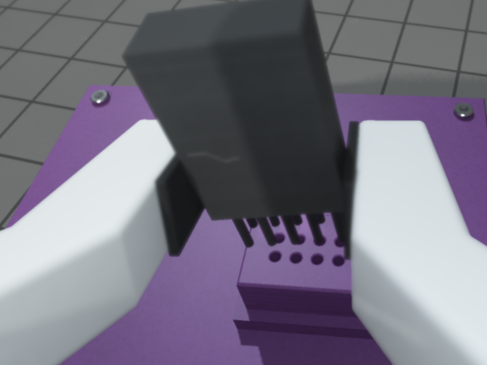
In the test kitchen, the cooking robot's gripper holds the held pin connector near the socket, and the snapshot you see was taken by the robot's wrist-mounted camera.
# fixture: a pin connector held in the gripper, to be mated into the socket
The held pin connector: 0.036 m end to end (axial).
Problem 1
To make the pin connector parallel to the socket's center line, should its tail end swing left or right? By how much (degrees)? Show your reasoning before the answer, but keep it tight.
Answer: Leading end at (296, 231)
30 mm back along its center line: (234, 66)
If it were straight, that would be at (265, 80)
The difference has a component of 29.8 px left
At about 9.42 px/mm, that's 29.8 / 9.42 = 3.2 mm
Its tail end leans asin(3.2 / 30) = 6° that way, so its leading end points right
Answer: Right, 6°
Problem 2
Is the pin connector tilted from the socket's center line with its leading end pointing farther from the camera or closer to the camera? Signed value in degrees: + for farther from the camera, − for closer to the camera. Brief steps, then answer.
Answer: Leading end at (296, 231)
30 mm back along its center line: (234, 66)
If it were straight, that would be at (265, 80)
The difference has a component of 21.4 px farther from the camera
At about 6.1 px/mm, that's 21.4 / 6.1 = 3.5 mm
Its tail end leans asin(3.5 / 30) = 7° that way, so its leading end points closer to the camera
Answer: -7
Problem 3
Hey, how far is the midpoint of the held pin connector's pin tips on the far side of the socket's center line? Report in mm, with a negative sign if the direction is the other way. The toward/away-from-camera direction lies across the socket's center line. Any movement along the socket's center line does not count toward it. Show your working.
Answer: Leading end at (296, 231), socket at (318, 249)
Gap along the axis ≈ 10.0 mm
Pushed straight in, it lands at (303, 263)
Its miss has a component of 11.1 px closer to the camera
Scale that way ≈ 5.41 px/mm
Offset = 11.1 / 5.41 = 2.1 mm
Answer: -2.1
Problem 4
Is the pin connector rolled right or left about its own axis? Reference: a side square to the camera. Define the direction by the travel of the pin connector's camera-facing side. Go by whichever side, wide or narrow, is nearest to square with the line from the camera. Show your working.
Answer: Across its leading end, its midline runs from (247, 234) to (347, 228)
Square to the camera, that would run from (247, 250) to (344, 212)
So it's rolled about 23° left
Answer: Left
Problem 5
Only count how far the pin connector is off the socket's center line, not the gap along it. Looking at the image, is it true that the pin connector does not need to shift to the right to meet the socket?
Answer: No
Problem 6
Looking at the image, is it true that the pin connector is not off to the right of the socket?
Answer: Yes
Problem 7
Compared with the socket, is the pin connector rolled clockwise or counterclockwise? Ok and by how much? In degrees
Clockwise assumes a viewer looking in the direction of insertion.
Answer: Counterclockwise, 3°
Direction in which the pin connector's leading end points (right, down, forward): [0.17, 0.71, 0.68]
